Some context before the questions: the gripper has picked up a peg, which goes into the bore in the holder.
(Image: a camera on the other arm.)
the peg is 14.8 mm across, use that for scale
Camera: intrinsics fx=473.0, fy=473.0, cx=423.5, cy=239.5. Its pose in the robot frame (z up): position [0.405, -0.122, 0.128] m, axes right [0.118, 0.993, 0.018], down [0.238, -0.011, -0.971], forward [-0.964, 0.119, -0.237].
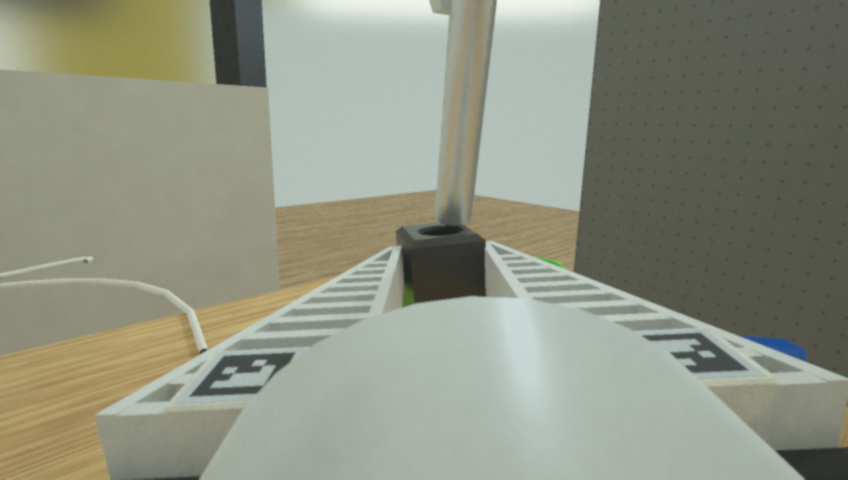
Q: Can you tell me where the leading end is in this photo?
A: (452, 218)

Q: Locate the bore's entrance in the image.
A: (440, 230)

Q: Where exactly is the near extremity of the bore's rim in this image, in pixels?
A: (440, 234)

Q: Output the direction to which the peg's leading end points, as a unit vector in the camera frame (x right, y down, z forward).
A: [-0.05, 0.85, 0.52]

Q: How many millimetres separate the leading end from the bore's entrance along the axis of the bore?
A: 2 mm

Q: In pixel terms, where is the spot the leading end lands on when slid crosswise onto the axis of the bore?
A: (439, 224)

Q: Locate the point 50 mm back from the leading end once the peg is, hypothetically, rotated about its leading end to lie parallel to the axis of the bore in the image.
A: (447, 87)

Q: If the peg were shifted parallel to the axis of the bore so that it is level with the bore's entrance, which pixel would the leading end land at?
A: (453, 224)

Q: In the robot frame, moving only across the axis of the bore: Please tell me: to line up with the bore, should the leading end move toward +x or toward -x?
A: +x

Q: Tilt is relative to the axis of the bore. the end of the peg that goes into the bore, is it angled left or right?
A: left

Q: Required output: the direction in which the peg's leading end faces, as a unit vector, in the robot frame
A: [-0.30, 0.00, -0.95]

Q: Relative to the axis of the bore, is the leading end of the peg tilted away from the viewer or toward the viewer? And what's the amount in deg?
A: away, 17 degrees

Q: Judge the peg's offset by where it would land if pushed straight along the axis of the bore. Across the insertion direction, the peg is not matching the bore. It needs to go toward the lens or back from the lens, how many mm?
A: Toward the lens, 11 mm.

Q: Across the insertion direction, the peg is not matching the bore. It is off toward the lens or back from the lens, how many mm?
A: Back from the lens, 11 mm.

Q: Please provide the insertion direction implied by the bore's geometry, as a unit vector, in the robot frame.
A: [0.01, 0.07, -1.00]

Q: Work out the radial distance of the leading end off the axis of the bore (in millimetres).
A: 12 mm
